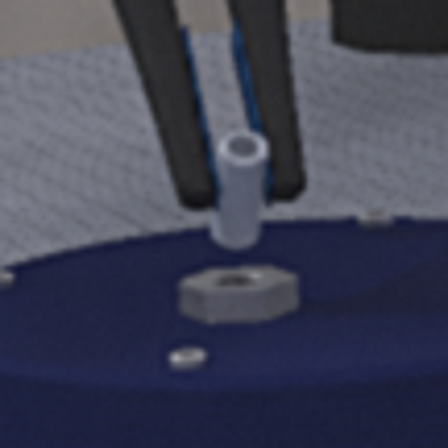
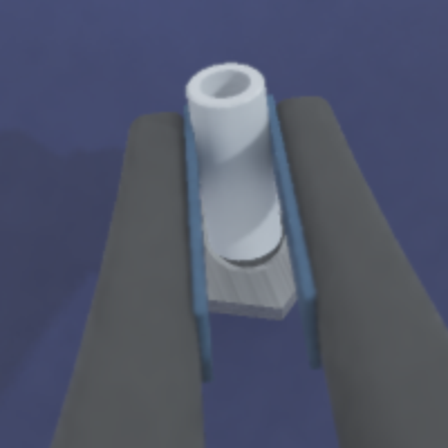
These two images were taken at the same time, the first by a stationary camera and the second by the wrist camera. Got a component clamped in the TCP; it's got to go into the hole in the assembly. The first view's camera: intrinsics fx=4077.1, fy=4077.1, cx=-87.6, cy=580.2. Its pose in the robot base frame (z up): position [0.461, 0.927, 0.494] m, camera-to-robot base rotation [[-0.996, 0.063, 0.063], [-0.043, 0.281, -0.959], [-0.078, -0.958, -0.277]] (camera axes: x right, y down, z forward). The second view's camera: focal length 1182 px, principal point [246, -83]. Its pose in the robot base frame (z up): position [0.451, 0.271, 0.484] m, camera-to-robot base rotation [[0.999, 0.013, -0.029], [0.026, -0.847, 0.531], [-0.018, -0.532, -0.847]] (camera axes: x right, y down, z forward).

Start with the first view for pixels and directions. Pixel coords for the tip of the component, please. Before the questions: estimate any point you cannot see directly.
[234, 231]

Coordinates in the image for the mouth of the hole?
[237, 279]

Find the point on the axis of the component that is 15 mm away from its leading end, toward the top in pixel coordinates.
[242, 160]

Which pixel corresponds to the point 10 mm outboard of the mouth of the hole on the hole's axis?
[234, 215]

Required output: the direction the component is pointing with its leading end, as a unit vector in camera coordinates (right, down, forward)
[-0.01, 0.65, 0.76]

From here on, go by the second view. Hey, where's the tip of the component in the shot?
[244, 235]

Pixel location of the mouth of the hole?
[247, 228]

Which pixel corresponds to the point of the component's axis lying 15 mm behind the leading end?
[228, 109]

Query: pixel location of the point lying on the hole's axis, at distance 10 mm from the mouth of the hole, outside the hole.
[245, 196]

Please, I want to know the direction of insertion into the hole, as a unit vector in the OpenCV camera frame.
[0.02, 0.53, 0.85]

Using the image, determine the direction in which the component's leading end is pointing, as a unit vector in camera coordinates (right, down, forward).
[0.10, 0.90, 0.42]

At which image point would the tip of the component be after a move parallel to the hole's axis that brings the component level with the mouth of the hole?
[246, 255]

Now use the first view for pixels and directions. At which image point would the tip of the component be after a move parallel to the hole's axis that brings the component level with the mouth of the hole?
[237, 275]

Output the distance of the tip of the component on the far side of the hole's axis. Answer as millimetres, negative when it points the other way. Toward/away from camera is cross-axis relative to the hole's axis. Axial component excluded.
2.9

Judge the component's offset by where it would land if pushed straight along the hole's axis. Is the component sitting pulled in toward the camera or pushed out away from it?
Pushed out away from the camera, 2.9 mm.

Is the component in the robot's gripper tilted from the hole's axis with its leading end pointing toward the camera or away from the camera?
away

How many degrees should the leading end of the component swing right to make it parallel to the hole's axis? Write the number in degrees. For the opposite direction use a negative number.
6.5

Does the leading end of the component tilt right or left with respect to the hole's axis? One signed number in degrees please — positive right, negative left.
-6.5
